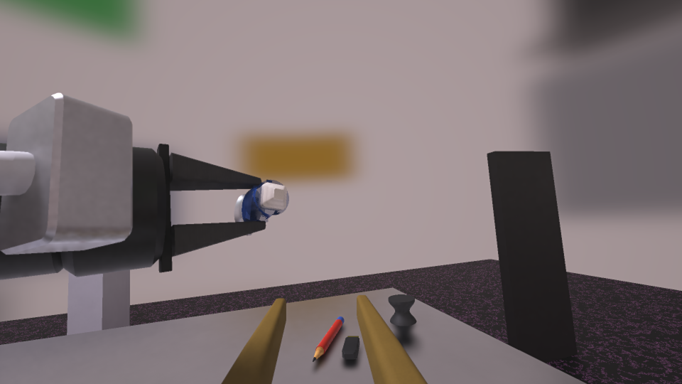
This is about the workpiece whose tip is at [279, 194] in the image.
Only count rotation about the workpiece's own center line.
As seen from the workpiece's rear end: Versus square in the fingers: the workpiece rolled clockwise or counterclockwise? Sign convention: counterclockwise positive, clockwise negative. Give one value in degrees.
10
